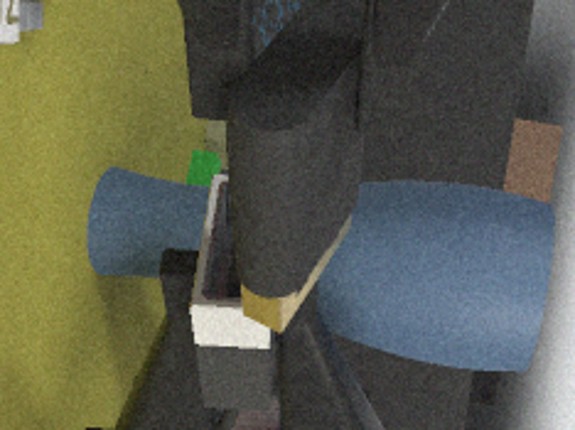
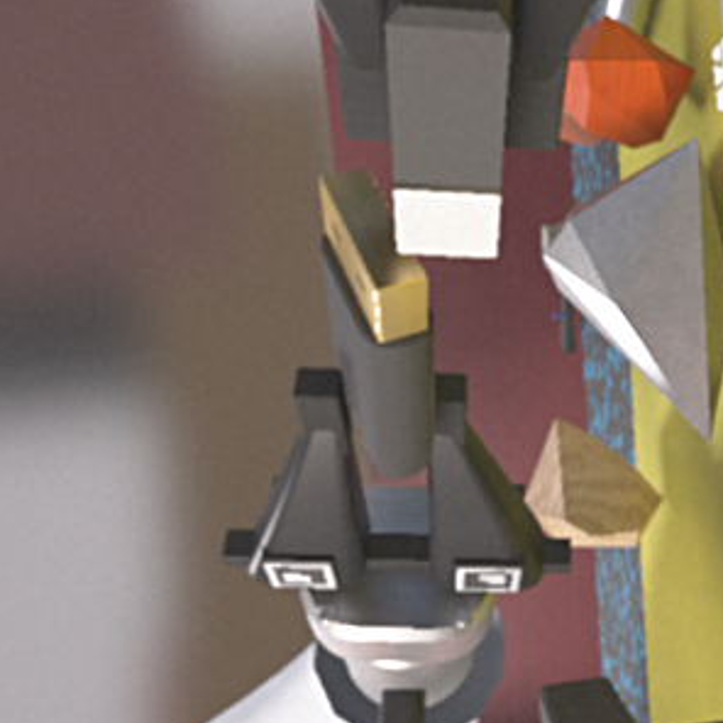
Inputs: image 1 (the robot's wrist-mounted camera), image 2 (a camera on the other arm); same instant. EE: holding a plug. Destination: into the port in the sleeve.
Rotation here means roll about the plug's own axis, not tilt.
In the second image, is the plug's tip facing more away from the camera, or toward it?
Toward

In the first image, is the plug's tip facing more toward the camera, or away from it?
Away

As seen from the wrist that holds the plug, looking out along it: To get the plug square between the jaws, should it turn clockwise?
No

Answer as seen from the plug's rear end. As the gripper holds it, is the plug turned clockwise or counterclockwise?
Clockwise
